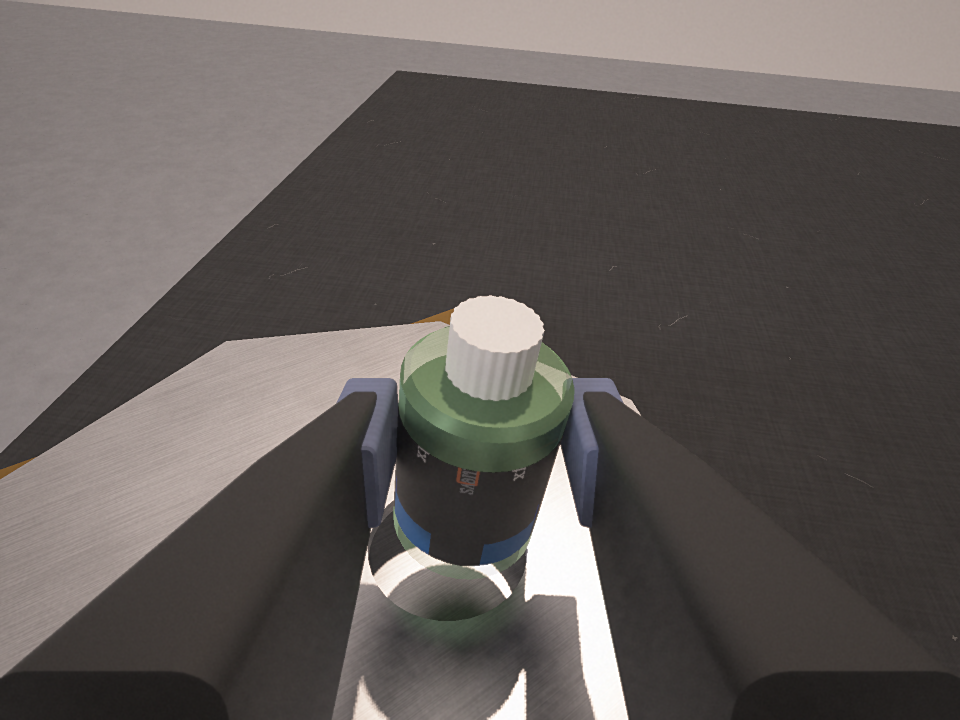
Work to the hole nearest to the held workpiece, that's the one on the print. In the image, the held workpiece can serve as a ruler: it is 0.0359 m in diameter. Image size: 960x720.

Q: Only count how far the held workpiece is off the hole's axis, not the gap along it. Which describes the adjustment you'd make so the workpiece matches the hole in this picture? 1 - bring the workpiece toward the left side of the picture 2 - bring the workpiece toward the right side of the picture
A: 1
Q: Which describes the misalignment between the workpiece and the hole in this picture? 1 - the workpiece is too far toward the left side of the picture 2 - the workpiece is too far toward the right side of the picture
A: 2
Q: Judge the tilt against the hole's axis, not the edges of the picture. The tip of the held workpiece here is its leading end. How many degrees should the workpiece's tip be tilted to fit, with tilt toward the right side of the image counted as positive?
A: 4°
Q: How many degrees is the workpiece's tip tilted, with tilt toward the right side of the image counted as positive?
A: -4°
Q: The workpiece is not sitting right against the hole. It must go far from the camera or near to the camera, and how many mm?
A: Near to the camera, by 2.0 mm.
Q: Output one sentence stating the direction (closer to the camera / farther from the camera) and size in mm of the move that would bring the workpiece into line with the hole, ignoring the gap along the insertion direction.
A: Move it 2.0 mm closer to the camera.
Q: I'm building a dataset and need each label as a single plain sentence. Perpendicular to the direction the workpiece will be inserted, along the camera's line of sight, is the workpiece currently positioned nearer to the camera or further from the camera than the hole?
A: It is positioned further from the camera.
